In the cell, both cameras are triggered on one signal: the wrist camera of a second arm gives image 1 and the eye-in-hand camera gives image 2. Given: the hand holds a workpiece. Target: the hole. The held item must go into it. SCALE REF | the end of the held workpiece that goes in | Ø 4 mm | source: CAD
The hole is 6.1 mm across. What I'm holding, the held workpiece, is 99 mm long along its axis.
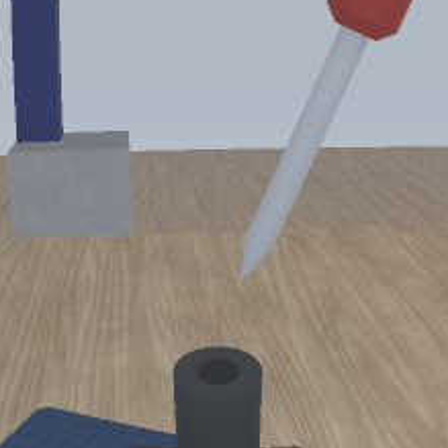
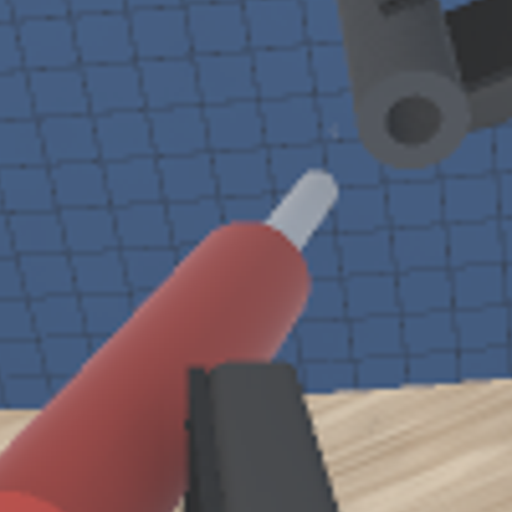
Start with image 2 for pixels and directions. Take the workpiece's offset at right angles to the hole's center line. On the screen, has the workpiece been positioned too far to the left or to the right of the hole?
It has been positioned too far to the left.
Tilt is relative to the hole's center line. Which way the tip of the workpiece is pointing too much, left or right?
It points too much to the right.
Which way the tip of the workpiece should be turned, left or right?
It should be turned to the left.
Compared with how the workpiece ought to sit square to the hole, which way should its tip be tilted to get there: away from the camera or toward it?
Toward it
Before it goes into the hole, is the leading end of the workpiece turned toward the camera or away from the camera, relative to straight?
away
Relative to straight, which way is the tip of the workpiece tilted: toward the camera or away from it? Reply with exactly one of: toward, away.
away
